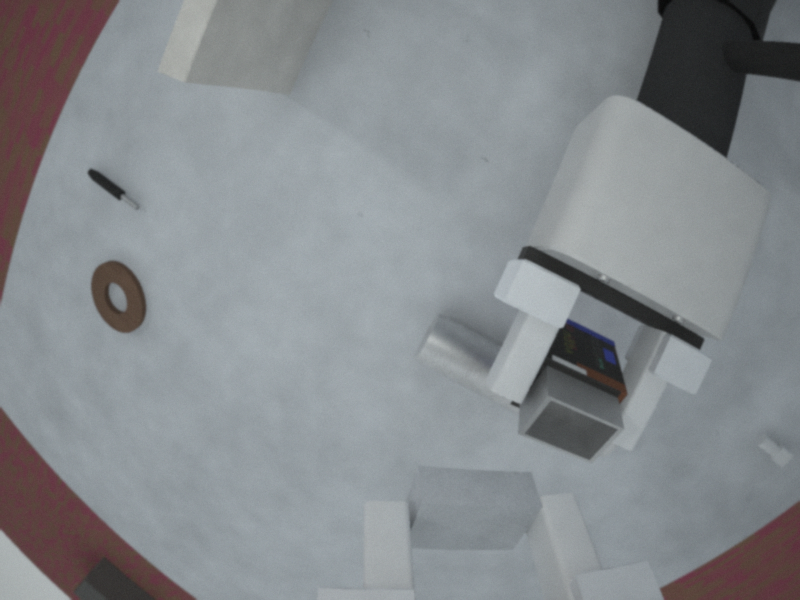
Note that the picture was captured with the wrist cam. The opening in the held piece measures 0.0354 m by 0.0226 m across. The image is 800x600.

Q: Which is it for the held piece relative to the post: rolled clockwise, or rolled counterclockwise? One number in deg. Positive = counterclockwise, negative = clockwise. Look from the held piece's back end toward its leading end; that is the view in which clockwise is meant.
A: 9
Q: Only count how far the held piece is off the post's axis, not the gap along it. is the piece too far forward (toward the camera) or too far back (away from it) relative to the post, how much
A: too far back, 4.3 mm
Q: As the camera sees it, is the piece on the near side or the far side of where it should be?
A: the far side
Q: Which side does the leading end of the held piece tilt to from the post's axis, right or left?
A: left
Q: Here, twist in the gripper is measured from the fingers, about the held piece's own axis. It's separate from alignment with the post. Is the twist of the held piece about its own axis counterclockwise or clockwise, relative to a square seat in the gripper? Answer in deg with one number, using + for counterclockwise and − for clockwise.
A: -8
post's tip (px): (571, 432)
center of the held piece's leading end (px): (465, 493)
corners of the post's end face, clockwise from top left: (547, 395), (624, 429), (591, 463), (517, 433)
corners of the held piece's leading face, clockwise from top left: (418, 464), (531, 471), (504, 516), (401, 511)
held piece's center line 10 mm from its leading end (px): (469, 517)
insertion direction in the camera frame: [0.24, -0.46, 0.86]
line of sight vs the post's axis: 44°
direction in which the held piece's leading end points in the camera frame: [-0.04, -0.47, 0.88]
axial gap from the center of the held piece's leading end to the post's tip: 27.2 mm
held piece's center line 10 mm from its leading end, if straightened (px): (460, 517)
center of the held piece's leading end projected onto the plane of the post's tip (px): (475, 438)
